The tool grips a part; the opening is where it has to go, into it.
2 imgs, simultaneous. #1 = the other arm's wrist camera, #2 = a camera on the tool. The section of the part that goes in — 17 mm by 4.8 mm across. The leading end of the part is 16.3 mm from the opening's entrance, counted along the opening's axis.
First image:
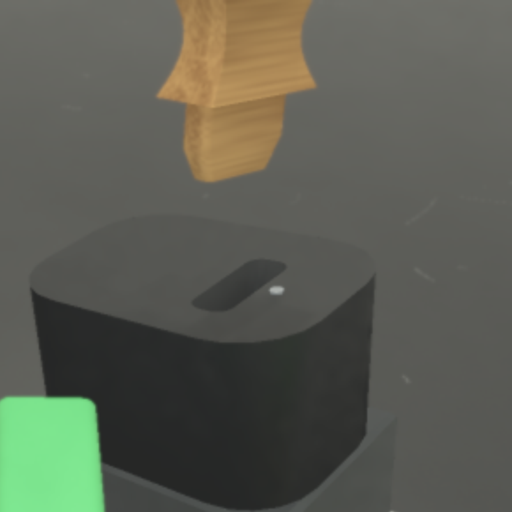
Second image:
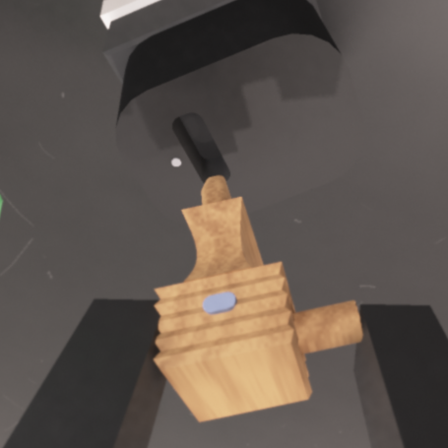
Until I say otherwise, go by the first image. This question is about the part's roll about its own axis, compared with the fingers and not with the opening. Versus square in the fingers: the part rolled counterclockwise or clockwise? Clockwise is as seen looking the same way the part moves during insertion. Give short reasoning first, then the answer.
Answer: Across its tip, its midline runs from [220, 170] to [239, 175]
Square in the fingers, that would run from [222, 170] to [237, 175]
So it's rolled about 12° counterclockwise
Answer: counterclockwise

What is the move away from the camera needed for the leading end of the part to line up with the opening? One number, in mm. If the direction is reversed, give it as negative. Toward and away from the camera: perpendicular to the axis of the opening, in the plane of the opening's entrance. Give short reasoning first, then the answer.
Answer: The first image: tip at [230, 172], opening at [240, 284]
The second image: tip at [222, 199], opening at [202, 151]
Let g be the gap along the axis, d the offset away from the first image's camera, and s the offset to the right in the first image
s ≈ -1.0 mm
In the first image it looks 16.1 mm out along the axis: 0.9 g + 0.43 d = 16.1
In the second image it looks 3.1 mm across the axis (right is positive): 0.81 d - 0.58 s = 3.1
Solving: g = 16.4 mm, d = 3.1 mm
Answer: -3.1

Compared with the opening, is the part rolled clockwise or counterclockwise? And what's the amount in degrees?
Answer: clockwise, 9°

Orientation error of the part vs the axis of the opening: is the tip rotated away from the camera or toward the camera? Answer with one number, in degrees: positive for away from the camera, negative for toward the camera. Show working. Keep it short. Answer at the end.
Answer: If it were straight, the part would be seen about 71° from end-on
It's seen about 76° from end-on
Its rear end leans 76 - 71 = 5° away from the camera, so its tip points toward the camera
Answer: -5

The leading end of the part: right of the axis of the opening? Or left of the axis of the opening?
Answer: left

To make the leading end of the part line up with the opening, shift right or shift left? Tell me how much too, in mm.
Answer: right, 1.0 mm
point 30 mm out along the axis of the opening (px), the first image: [235, 80]
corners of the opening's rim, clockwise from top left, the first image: [184, 305], [254, 256], [293, 264], [223, 314]
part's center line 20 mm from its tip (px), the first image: [244, 24]
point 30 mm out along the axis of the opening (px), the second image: [209, 242]
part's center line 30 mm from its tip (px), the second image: [235, 331]
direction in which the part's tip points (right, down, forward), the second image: [-0.15, -0.75, 0.65]
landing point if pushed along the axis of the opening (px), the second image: [217, 154]
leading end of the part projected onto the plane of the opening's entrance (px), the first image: [232, 275]
